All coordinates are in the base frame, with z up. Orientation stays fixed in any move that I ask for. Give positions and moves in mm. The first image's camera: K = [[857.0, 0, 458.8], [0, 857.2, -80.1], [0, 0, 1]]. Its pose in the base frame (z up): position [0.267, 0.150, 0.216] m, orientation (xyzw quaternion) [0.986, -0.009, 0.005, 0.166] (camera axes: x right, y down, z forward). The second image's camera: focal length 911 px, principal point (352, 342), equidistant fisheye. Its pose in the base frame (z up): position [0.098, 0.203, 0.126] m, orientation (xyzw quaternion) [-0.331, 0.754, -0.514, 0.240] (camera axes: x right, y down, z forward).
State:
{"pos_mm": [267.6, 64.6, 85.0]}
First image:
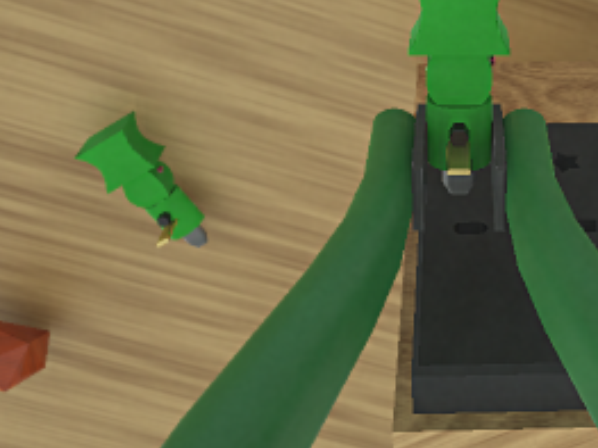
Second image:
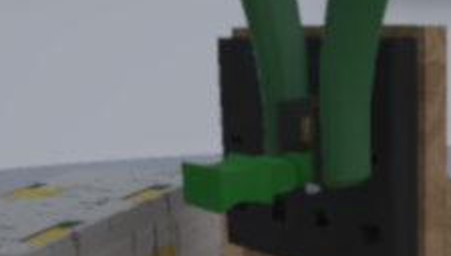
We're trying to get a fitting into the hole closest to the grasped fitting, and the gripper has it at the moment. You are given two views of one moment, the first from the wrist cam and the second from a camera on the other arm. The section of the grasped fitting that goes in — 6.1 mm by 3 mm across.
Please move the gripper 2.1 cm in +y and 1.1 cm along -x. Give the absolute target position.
[256.6, 85.6, 85.0]
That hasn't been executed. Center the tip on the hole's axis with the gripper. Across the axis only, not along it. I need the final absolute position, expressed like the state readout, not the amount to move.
[269.5, 64.6, 83.9]
